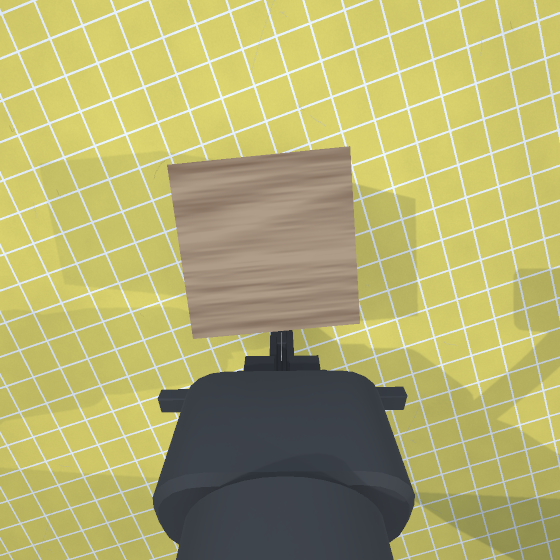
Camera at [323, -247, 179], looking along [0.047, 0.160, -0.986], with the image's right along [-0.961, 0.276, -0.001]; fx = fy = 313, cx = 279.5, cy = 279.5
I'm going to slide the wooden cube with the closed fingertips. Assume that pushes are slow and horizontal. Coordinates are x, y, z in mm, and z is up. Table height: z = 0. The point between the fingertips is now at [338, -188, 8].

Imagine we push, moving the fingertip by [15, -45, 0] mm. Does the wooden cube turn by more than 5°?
Yes.

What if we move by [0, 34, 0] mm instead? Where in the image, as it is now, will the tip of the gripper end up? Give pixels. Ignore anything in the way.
[297, 388]
